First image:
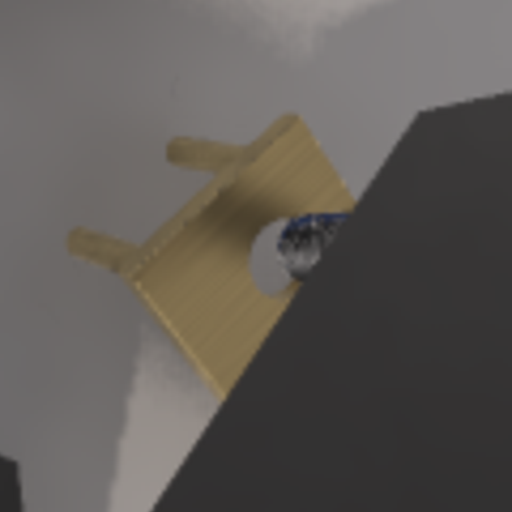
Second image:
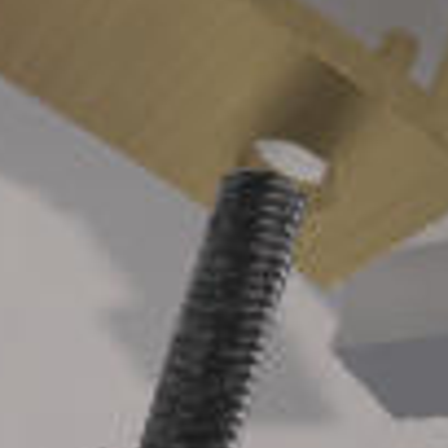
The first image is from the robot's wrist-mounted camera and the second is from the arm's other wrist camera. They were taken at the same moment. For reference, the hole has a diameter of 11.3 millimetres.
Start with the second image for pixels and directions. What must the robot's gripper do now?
Tilt the held screw's rear end 8 deg left and 4 deg towards the camera, pivoting on its leading end. Shift the held screw 2 mm right and 3 mm towards the camera. Then push it straight in.
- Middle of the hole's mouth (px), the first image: [285, 259]
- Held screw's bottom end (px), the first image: [307, 248]
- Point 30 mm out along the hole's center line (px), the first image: [415, 295]
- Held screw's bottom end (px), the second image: [263, 190]
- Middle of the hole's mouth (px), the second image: [287, 176]
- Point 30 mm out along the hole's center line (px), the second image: [181, 406]
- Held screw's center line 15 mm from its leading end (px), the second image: [229, 310]
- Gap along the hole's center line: 1 mm
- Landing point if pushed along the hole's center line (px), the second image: [266, 185]
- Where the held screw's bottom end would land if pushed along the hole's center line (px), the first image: [304, 247]

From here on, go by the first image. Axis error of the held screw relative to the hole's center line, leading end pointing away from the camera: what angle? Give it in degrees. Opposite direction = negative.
6

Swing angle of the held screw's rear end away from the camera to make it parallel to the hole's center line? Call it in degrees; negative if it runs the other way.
6
